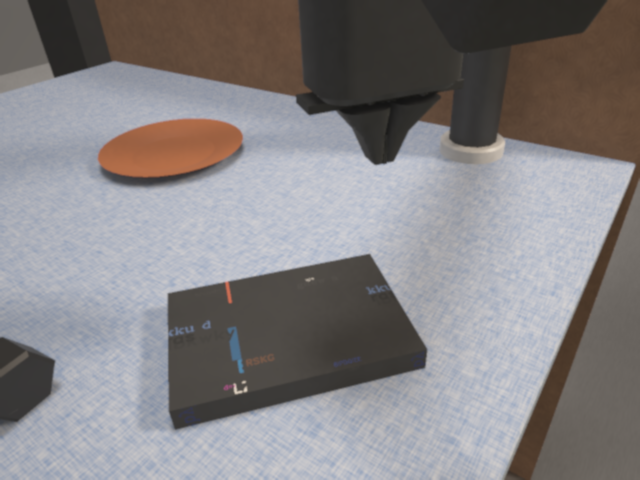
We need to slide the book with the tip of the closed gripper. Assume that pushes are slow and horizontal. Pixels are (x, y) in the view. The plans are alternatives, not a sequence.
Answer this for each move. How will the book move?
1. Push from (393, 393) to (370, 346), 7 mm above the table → It slides, and turns counterclockwise by about 15° (seen from above).
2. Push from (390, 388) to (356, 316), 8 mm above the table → It slides, and turns counterclockwise by about 30° (seen from above).
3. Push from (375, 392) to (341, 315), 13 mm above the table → It slides, and turns counterclockwise by about 30° (seen from above).
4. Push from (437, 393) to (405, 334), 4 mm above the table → It slides, and turns counterclockwise by about 15° (seen from above).
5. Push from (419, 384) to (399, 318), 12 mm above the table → It slides, and turns counterclockwise by about 20° (seen from above).
